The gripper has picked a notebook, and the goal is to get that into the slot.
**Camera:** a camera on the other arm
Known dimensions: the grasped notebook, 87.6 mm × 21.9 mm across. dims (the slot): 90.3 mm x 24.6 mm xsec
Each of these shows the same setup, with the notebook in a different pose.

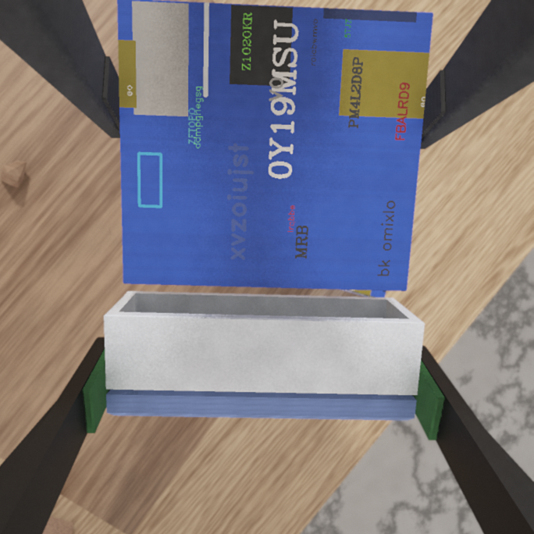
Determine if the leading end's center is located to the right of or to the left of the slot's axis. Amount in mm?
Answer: 0.0 mm

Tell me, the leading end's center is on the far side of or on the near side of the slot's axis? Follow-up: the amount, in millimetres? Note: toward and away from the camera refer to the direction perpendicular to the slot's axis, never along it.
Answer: 0.0 mm

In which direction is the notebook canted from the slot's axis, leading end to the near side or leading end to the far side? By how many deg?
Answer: 0°

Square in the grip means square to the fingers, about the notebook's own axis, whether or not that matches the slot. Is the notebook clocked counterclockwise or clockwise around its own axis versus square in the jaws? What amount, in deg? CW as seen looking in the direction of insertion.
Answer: 0°

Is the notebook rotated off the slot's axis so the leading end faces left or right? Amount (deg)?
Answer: 0°

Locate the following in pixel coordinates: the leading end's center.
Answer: [264, 280]

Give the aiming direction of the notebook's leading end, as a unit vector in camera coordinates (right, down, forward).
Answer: [-0.03, 0.98, 0.20]

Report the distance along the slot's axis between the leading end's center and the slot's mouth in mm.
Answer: 8.5 mm

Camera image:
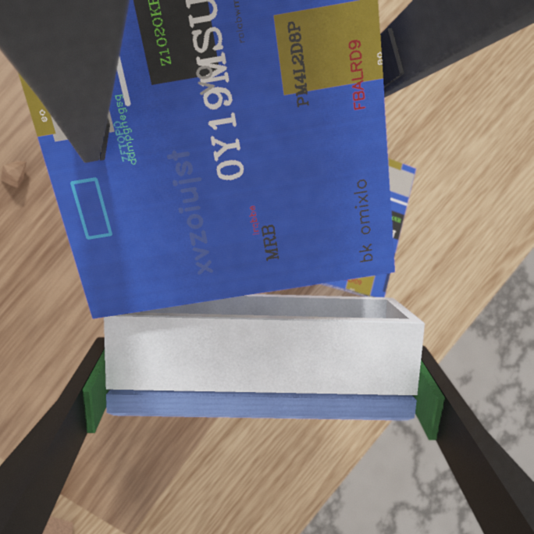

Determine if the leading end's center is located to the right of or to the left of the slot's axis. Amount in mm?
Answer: 7.0 mm left

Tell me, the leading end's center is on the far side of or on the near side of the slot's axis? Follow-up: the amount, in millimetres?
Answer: 11.7 mm to the near side

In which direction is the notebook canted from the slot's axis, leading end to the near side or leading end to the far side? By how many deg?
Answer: 9° to the far side

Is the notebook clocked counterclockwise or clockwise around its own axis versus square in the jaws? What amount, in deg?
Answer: 23° clockwise

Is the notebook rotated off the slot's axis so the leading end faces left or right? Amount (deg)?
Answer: 11° right

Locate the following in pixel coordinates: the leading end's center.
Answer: [242, 282]

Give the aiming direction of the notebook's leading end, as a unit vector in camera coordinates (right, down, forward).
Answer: [0.16, 0.92, 0.35]

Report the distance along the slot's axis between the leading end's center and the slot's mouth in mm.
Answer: 10.1 mm

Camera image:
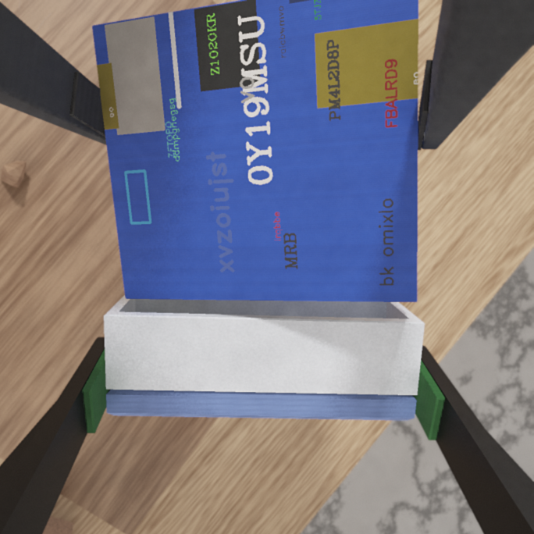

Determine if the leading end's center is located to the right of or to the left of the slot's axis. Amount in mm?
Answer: 1.3 mm right

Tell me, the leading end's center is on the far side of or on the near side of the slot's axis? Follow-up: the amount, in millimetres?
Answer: 9.8 mm to the near side

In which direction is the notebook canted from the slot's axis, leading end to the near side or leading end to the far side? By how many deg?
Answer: 1° to the far side

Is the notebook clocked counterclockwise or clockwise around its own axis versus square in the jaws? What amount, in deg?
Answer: 0°

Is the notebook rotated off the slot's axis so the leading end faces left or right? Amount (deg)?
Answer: 6° right

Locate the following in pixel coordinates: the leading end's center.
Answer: [268, 291]

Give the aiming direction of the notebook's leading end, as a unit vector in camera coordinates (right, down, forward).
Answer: [0.06, 0.98, 0.21]

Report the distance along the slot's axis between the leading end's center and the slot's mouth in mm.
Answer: 7.1 mm

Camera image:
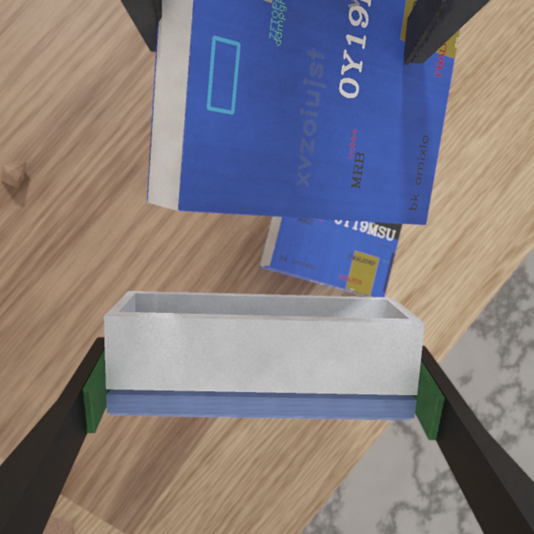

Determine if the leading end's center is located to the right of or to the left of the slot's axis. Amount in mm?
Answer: 10.3 mm right

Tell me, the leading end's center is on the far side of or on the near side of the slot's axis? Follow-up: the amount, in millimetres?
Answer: 10.8 mm to the near side

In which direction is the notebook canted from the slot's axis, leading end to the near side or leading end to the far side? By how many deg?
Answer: 0°

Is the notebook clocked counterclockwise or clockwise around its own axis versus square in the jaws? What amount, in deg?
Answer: 30° counterclockwise

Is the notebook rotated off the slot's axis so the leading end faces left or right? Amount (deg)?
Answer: 4° left

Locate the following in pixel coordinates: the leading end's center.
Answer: [300, 214]

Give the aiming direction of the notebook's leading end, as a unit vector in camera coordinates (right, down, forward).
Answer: [-0.10, 0.98, 0.19]

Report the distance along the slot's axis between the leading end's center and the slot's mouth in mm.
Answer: 31.2 mm

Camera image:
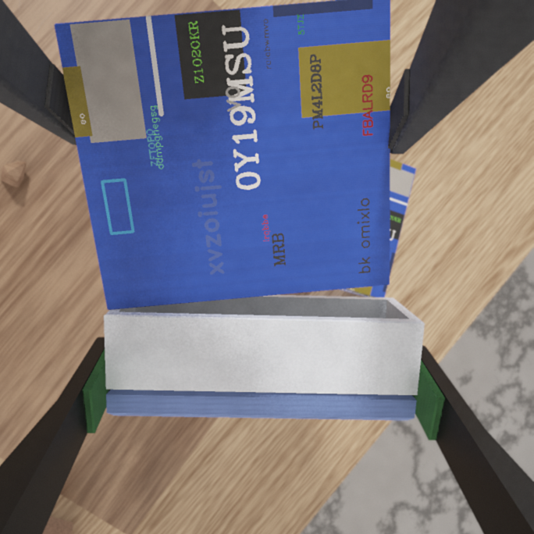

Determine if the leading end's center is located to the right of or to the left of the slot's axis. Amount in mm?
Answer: 5.4 mm left

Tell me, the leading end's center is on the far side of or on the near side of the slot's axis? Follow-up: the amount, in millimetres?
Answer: 0.4 mm to the near side

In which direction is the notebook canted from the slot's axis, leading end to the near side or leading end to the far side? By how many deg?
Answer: 7° to the far side

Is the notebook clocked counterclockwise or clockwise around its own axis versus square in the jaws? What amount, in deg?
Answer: 8° counterclockwise

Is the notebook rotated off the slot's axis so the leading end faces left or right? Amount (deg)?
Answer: 6° right

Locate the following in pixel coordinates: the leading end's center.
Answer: [248, 286]

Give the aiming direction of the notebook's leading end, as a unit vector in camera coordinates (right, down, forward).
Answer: [0.08, 0.95, 0.31]

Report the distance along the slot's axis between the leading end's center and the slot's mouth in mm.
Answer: 6.4 mm

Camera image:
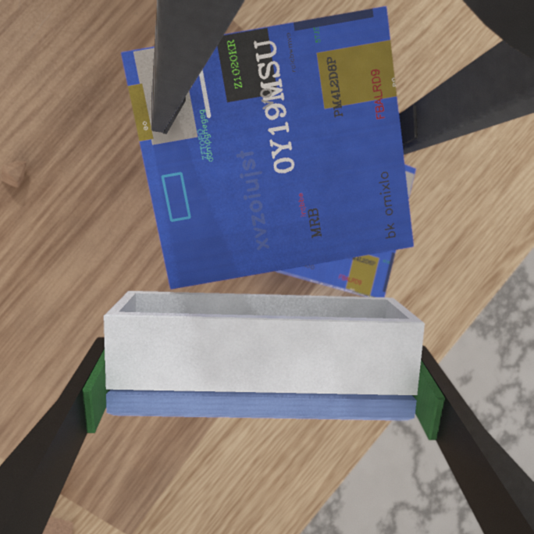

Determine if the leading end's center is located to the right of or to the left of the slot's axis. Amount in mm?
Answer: 8.4 mm right

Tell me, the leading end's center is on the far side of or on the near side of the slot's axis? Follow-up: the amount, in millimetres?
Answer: 23.7 mm to the far side

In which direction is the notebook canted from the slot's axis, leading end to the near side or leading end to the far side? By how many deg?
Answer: 0°

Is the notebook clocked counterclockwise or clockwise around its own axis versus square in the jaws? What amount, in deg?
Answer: 20° clockwise

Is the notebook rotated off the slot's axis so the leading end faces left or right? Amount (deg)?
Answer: 12° right

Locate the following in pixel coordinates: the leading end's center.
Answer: [289, 263]

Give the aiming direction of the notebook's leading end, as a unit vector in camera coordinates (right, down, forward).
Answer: [0.17, 0.97, 0.18]

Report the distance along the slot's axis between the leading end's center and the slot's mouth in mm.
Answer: 10.3 mm

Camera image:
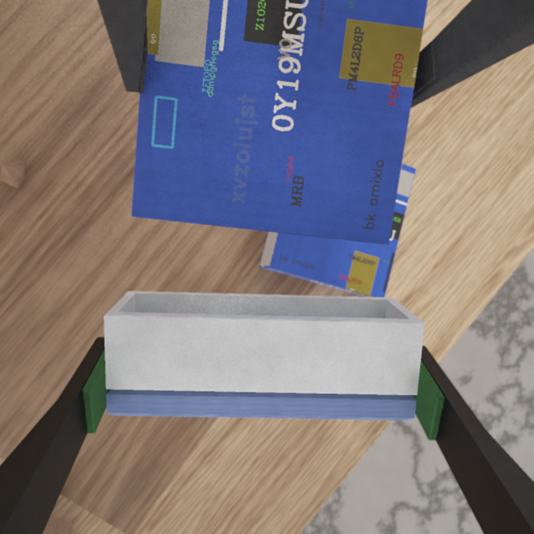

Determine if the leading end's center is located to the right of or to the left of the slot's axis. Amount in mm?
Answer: 2.1 mm left

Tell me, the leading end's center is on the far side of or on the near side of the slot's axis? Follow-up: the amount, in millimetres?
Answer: 17.8 mm to the far side

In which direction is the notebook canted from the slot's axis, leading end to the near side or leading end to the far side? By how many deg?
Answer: 2° to the near side

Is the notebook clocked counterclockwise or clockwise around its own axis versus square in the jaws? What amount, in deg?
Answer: 14° clockwise

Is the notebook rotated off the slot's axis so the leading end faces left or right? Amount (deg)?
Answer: 5° left

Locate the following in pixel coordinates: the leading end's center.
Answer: [260, 228]

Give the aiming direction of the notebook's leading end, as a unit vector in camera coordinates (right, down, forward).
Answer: [-0.11, 0.98, 0.17]

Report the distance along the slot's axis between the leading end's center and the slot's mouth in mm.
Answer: 23.8 mm

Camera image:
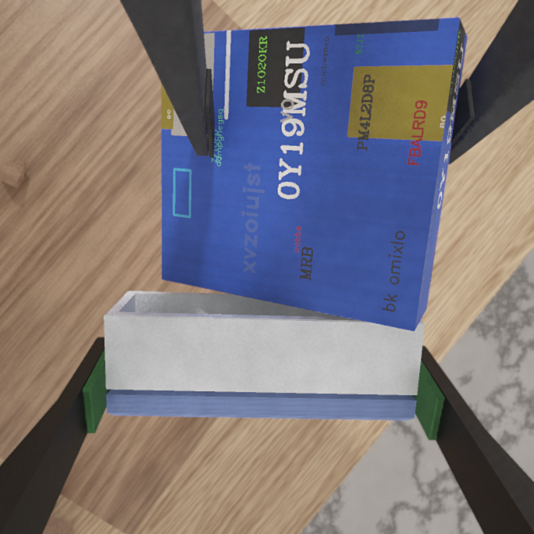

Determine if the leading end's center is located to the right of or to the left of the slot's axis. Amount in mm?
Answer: 7.5 mm right

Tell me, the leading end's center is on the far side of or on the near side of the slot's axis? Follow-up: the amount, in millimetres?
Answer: 2.7 mm to the far side

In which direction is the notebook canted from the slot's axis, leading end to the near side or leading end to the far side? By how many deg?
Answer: 4° to the far side

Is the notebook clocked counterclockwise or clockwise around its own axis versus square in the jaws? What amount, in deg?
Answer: 28° clockwise

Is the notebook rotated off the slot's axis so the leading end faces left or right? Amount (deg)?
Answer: 1° left

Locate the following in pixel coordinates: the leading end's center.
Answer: [286, 294]

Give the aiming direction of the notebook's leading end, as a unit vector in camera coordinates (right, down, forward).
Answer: [-0.05, 0.96, 0.26]

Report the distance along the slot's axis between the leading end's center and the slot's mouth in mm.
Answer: 3.4 mm
